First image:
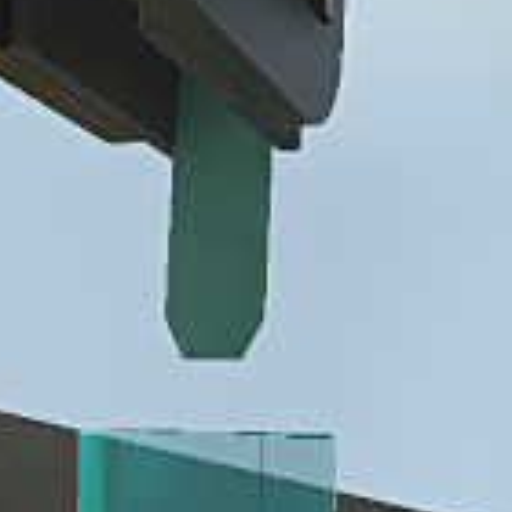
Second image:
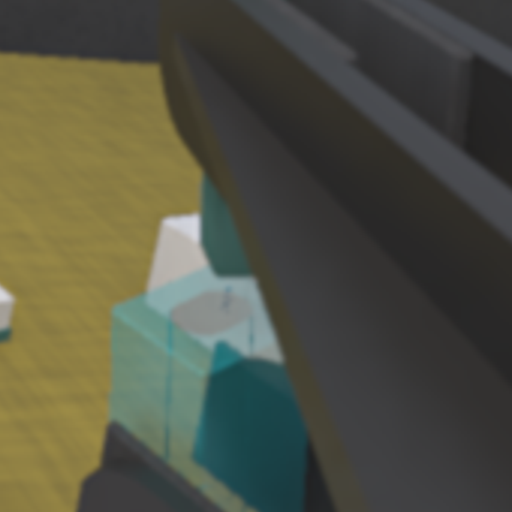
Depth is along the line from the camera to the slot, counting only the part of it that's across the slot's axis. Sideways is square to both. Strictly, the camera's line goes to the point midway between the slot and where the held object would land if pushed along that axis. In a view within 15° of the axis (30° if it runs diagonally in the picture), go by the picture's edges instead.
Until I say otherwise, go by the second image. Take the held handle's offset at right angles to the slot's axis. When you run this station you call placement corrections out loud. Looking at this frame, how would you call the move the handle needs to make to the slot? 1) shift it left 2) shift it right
1
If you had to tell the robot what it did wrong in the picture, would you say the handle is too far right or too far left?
I'd say it's too far right.
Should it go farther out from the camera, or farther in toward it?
Farther out from the camera, 1.6 mm.
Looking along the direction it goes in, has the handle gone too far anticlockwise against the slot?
No
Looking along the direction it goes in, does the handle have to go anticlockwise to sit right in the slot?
Yes
